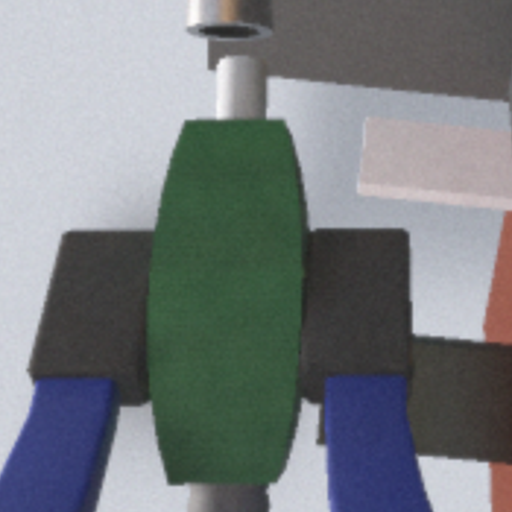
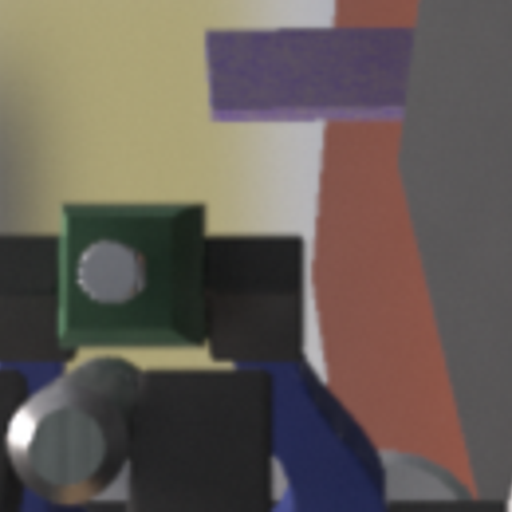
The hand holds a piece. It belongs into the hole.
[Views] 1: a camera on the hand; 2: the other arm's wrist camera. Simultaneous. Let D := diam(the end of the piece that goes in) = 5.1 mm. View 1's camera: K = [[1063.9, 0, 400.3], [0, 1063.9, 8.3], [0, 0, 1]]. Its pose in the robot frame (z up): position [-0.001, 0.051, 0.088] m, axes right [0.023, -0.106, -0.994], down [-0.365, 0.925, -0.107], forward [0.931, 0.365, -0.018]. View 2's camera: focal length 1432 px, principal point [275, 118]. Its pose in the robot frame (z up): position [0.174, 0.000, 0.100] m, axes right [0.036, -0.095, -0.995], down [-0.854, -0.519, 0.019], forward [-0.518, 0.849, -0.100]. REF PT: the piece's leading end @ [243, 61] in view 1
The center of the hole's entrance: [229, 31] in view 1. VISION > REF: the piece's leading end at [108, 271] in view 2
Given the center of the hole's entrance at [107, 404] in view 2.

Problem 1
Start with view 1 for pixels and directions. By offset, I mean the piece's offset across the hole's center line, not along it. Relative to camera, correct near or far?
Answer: Near

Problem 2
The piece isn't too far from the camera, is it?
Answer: Yes, it is.

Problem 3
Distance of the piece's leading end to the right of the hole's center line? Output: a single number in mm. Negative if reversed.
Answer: 1.5

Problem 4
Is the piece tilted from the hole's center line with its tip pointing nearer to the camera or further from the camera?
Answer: Further

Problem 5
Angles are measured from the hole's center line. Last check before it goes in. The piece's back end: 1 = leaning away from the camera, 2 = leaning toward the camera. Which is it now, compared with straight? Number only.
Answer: 2

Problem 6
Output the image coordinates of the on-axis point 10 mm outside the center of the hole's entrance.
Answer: [225, 138]

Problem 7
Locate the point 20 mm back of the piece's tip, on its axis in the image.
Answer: [237, 259]

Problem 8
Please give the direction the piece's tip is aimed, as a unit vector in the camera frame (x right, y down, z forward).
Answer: [-0.01, -0.96, 0.29]

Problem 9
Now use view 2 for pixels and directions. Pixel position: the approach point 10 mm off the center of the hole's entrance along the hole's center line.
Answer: [120, 390]

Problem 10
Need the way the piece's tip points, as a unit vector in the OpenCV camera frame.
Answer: [-0.01, -0.12, -0.99]

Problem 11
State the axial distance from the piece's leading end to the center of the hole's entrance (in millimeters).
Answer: 0.6 mm

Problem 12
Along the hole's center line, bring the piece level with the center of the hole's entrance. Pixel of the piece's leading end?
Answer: [107, 271]

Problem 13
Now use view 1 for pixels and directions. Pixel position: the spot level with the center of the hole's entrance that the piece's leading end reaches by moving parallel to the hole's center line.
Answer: [243, 56]
